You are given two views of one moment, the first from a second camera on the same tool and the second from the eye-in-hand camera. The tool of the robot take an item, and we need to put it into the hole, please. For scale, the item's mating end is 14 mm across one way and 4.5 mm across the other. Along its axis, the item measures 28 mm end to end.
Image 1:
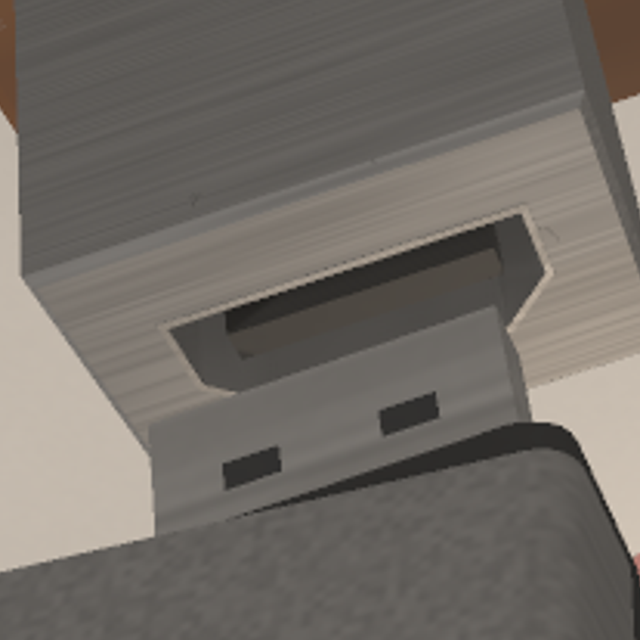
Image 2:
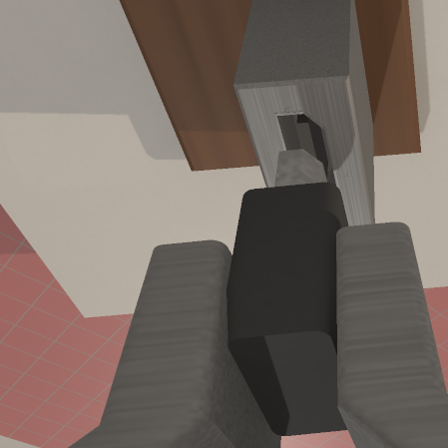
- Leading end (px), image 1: (344, 402)
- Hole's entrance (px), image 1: (368, 318)
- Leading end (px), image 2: (313, 198)
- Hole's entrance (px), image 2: (312, 167)
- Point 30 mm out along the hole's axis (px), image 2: (297, 358)
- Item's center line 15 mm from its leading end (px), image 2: (306, 287)
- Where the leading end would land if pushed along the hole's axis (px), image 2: (314, 177)
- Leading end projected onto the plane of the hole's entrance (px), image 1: (334, 329)
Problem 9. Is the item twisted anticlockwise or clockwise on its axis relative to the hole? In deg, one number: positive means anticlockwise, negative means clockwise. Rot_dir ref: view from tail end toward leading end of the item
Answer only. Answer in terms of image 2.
1
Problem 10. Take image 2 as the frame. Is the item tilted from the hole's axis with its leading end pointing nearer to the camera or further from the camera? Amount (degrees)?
0°
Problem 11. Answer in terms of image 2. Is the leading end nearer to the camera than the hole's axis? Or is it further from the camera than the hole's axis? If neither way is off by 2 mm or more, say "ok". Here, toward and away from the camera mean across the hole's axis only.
ok
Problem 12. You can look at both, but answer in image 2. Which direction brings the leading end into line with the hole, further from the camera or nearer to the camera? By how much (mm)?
1.4 mm nearer
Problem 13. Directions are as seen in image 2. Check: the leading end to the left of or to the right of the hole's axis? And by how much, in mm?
0.4 mm right
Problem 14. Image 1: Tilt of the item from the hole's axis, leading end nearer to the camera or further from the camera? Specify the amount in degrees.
0°
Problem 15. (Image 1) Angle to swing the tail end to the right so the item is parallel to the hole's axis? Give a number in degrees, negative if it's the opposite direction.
0
